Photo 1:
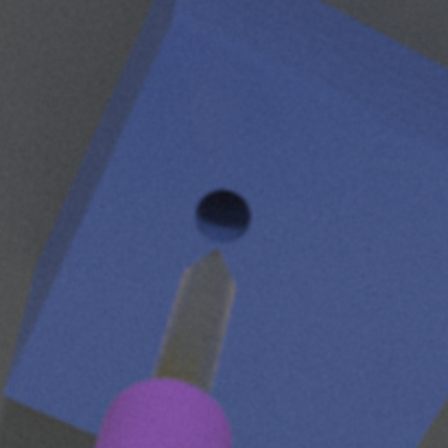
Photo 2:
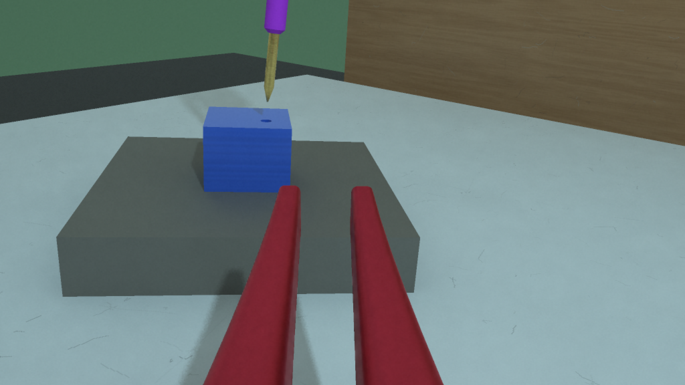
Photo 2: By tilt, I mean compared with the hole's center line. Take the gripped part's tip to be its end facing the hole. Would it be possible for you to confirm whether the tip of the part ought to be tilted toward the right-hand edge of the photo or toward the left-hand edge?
It ought to be tilted toward the right-hand edge.
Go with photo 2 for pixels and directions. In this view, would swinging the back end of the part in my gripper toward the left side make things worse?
No
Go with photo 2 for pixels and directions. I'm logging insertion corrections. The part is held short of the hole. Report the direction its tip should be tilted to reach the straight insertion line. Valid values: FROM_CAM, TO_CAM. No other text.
FROM_CAM
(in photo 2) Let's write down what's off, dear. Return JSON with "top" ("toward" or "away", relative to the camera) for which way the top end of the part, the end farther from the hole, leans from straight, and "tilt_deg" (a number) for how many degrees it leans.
{"top": "away", "tilt_deg": 2.7}
